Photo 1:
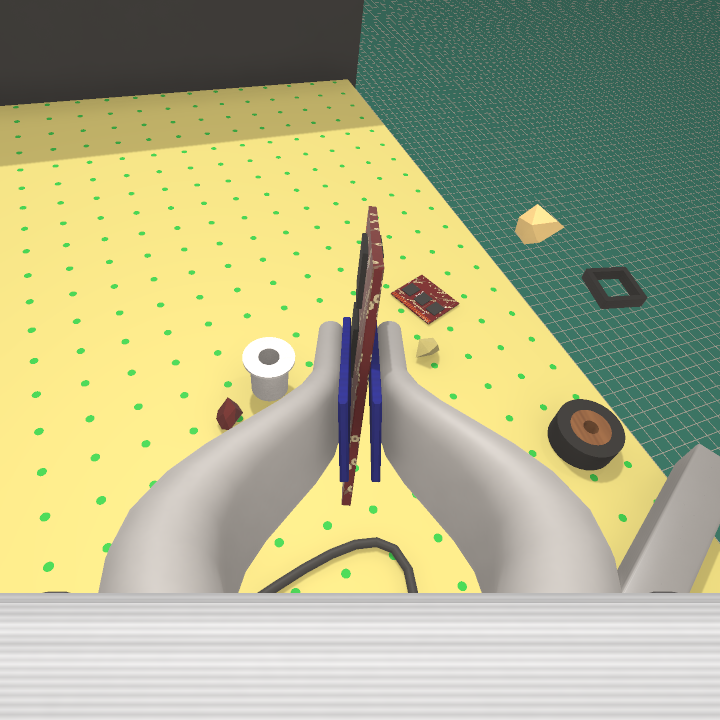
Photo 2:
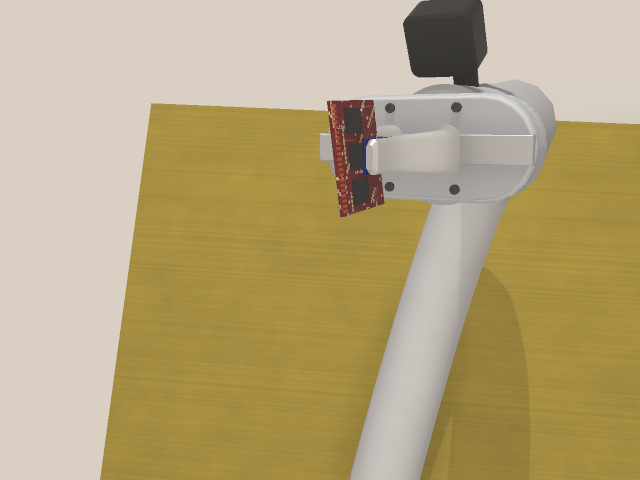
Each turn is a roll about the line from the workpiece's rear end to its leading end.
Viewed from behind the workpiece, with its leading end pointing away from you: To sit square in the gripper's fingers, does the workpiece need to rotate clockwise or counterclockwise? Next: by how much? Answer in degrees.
Counterclockwise, 7°
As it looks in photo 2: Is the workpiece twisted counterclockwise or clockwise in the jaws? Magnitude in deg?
Counterclockwise, 7°
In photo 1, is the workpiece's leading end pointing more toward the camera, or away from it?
Away
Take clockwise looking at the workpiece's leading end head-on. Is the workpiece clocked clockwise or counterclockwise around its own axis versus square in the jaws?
Counterclockwise
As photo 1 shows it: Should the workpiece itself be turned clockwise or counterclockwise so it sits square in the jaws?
Counterclockwise
